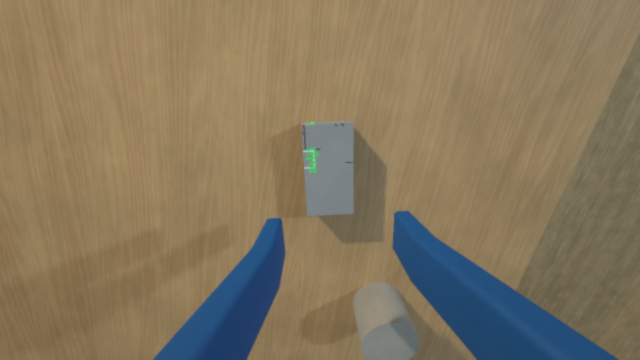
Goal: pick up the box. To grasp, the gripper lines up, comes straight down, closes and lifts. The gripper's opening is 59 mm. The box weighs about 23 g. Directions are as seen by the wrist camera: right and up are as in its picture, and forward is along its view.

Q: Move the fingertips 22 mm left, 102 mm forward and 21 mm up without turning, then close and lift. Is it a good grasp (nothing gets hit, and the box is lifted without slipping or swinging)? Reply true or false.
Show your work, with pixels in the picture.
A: Open fingertips: [276, 190] and [338, 187]
Their height above the table: 8 mm
Way in: a finger hits the box at [342, 206].
Answer: false
